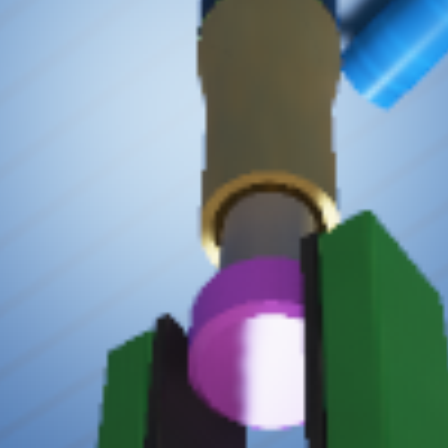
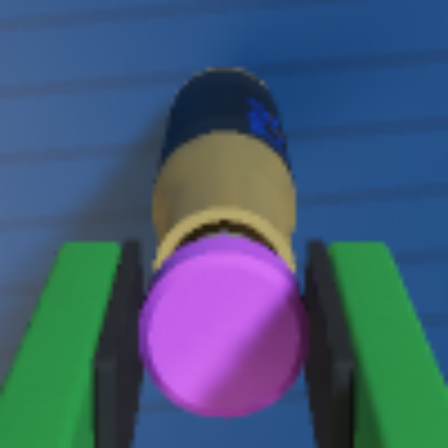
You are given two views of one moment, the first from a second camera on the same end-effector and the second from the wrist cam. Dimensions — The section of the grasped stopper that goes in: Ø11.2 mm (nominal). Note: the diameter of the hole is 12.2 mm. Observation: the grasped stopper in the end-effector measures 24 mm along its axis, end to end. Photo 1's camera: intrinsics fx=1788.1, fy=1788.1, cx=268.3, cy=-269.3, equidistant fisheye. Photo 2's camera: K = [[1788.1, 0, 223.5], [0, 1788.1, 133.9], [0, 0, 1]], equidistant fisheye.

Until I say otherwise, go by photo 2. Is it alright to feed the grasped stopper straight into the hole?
Yes. It's lined up and straight, so guide it straight in.
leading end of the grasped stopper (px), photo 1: [269, 230]
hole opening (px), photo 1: [269, 230]
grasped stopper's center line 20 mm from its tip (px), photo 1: [270, 344]
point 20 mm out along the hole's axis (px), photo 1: [269, 343]
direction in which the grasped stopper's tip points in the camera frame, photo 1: [0.00, -0.31, 0.95]
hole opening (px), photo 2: [224, 277]
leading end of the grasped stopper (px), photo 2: [224, 277]
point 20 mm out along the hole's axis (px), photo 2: [224, 326]
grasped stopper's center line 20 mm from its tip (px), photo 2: [224, 326]
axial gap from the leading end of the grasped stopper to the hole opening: 0 mm
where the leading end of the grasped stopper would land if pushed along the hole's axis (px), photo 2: [224, 277]
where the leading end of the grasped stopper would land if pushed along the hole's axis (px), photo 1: [269, 229]
